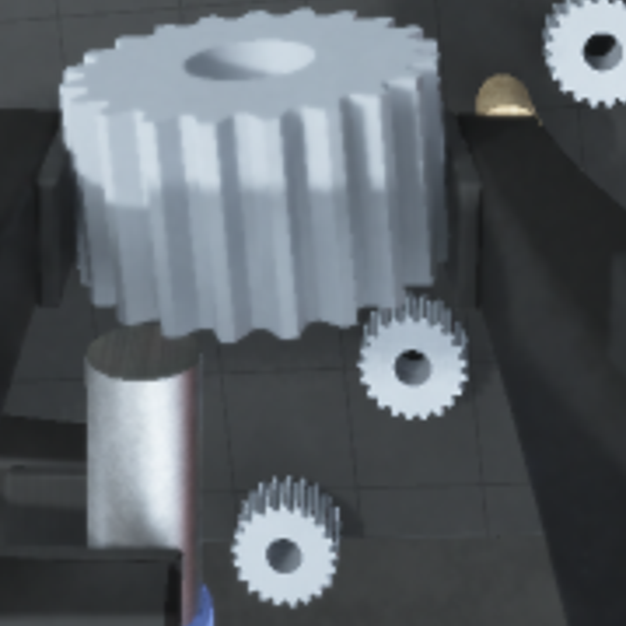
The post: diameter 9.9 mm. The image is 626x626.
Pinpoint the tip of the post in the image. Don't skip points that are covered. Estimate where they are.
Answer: [144, 352]

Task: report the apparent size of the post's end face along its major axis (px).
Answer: 116

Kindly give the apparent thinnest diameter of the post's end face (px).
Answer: 57

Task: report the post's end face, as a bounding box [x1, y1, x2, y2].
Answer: [86, 324, 201, 381]

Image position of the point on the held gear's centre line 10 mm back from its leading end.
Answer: [255, 126]

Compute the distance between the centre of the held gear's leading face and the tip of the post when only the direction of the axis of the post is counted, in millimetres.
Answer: 13

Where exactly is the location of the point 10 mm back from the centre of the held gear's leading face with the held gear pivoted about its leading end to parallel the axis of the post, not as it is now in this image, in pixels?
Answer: [267, 126]

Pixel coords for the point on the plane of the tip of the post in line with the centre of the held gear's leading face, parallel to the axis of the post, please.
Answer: [264, 410]

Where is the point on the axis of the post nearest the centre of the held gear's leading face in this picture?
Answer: [144, 203]

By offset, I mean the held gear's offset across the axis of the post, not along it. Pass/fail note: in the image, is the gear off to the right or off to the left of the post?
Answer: Off to the right

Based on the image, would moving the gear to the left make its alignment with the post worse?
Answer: No

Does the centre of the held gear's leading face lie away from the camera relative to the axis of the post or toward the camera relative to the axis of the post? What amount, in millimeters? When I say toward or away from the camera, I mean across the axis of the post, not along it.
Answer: 10 mm toward

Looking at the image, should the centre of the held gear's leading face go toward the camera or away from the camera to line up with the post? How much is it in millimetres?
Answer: 10 mm away

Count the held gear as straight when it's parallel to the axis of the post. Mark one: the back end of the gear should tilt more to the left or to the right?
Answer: right

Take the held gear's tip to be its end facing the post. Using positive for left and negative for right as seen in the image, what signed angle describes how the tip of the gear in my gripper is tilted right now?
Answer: -5°
